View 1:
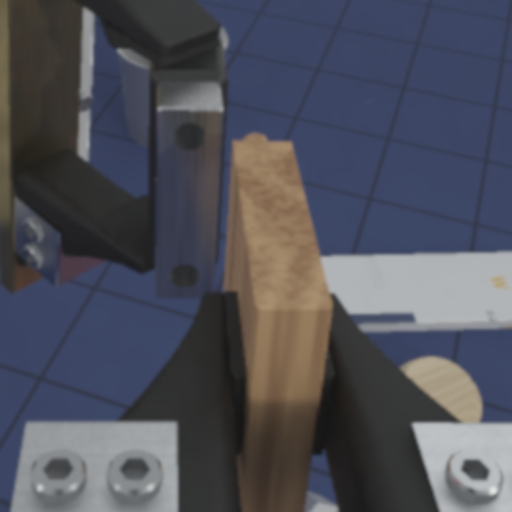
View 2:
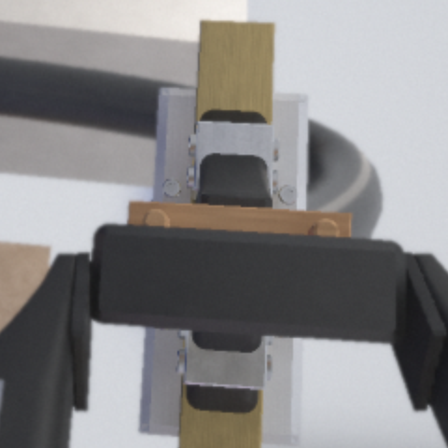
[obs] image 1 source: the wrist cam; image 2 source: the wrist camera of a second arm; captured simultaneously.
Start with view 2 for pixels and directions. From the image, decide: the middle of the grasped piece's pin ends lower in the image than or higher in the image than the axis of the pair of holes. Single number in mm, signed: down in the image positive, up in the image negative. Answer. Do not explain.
-11

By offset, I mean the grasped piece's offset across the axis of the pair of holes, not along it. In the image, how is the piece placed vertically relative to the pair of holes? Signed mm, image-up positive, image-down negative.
+11 mm
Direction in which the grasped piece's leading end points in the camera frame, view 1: [-0.02, -0.48, 0.88]
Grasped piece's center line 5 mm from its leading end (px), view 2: [239, 229]
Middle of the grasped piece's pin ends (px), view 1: [248, 216]
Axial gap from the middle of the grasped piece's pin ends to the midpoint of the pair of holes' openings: 2 mm
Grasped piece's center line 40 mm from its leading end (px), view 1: [273, 385]
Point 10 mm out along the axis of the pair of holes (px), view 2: [234, 290]
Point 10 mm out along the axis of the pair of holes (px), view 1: [188, 243]

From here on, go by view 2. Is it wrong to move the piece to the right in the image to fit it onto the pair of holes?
Yes

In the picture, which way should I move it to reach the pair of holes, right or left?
left
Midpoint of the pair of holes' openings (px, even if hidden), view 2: [236, 288]
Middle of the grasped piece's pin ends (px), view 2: [240, 226]
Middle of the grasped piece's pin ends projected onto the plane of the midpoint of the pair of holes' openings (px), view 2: [241, 224]
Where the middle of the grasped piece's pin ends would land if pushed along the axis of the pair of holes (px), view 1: [247, 209]
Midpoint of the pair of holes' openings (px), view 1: [187, 209]
